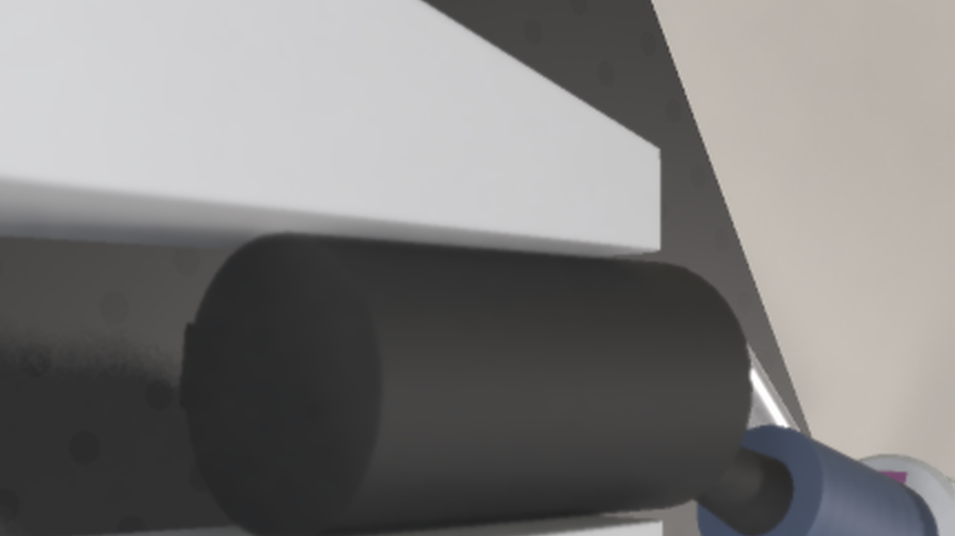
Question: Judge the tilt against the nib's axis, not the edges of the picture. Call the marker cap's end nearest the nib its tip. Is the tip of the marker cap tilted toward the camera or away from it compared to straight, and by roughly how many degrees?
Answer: Away from the camera, 9°
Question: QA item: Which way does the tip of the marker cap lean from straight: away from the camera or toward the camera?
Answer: The tip leans 9° away from the camera.
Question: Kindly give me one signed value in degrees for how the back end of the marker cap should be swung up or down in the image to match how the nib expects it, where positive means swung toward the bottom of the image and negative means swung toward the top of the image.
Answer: -18°
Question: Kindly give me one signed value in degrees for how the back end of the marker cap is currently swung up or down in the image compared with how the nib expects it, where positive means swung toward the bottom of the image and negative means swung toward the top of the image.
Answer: +18°
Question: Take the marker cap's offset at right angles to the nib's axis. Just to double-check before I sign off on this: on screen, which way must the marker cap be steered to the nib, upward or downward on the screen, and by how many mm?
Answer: Downward, 3.4 mm
